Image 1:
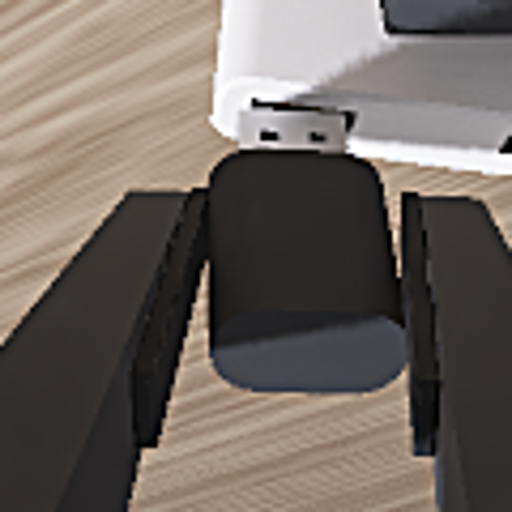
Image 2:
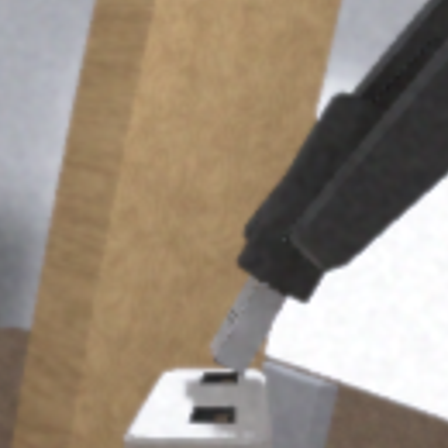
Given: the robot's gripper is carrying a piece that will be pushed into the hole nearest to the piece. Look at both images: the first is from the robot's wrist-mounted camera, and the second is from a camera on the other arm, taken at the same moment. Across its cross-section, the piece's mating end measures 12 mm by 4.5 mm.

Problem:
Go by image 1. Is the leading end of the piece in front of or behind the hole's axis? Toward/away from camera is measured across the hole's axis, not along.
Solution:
in front
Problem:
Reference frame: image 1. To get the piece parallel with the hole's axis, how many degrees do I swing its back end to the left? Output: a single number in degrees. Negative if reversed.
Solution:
5
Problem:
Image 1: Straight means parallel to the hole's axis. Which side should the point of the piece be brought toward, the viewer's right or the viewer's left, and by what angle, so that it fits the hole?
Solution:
The viewer's right, 5°
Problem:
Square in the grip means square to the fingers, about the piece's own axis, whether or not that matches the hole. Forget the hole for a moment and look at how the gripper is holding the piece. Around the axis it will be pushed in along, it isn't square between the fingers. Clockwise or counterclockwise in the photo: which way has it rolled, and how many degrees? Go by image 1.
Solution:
clockwise, 5 degrees
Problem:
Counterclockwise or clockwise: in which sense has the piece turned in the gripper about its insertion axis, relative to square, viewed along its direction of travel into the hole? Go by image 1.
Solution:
Clockwise
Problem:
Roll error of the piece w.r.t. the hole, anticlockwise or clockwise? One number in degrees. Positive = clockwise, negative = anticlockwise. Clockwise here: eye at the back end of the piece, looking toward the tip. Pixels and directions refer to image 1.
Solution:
-5
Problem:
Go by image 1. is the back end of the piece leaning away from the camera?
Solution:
no
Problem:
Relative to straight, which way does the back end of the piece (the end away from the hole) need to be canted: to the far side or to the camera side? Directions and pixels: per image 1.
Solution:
Far side
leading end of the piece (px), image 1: (289, 126)
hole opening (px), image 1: (301, 115)
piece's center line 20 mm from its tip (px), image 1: (299, 232)
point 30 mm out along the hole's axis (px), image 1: (286, 364)
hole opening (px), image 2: (219, 378)
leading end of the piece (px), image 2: (225, 361)
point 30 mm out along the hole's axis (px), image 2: (217, 152)
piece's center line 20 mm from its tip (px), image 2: (299, 231)
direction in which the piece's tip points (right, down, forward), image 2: [-0.49, 0.85, 0.20]
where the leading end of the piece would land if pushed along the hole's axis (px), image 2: (225, 377)
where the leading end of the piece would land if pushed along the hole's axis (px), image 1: (290, 110)
